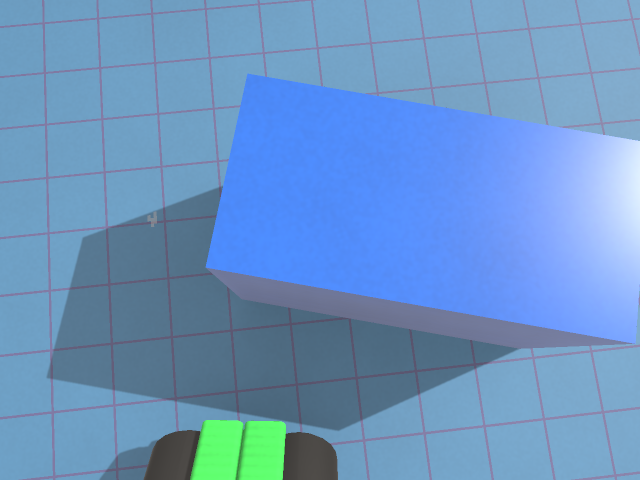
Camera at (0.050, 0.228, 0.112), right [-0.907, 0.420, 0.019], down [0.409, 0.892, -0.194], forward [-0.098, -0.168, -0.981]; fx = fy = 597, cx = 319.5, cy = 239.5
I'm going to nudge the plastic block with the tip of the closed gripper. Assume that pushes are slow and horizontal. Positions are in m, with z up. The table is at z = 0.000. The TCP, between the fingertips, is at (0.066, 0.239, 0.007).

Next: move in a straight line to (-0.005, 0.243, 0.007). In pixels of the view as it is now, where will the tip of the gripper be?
(623, 303)

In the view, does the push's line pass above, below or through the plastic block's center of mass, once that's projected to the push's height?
Below it

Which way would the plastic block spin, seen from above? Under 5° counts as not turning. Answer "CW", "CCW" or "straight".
CCW
